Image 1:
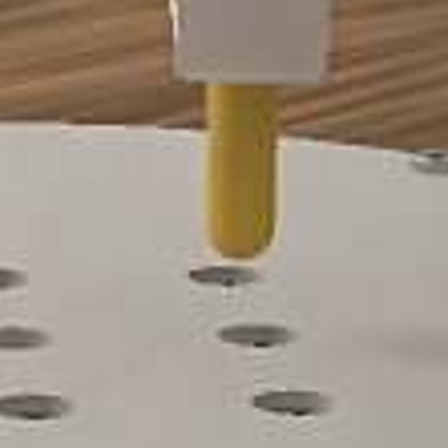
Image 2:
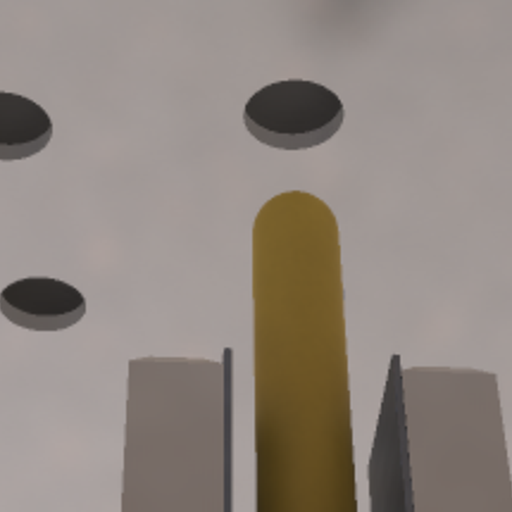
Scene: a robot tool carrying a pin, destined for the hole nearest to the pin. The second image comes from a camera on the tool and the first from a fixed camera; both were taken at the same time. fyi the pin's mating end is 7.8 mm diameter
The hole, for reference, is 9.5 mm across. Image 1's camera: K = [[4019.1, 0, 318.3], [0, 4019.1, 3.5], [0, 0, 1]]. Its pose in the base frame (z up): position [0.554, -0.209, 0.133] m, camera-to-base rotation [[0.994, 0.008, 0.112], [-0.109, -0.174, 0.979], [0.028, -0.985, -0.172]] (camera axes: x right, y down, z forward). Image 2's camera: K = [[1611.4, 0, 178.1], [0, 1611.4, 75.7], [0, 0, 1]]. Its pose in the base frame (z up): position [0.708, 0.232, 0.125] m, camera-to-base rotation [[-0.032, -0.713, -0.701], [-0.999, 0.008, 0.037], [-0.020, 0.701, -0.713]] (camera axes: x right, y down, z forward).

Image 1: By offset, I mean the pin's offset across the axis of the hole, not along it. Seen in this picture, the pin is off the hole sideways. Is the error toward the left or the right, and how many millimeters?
Toward the left, 2.4 mm
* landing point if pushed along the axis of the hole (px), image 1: [237, 335]
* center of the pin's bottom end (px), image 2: [294, 202]
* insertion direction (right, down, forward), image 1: [-0.03, 0.98, 0.17]
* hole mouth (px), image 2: [293, 115]
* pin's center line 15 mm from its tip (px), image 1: [242, 128]
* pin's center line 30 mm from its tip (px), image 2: [305, 491]
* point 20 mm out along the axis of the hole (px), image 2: [300, 283]
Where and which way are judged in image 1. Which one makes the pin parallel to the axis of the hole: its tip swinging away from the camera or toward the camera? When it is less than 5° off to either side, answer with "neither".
neither
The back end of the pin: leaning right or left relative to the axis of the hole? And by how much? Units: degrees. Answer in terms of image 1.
0°
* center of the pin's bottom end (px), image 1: [239, 259]
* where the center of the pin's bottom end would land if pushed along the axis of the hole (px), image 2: [291, 133]
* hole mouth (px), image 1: [259, 335]
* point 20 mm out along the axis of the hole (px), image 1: [263, 161]
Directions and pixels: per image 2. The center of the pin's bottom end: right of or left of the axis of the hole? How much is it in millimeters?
left, 0.3 mm
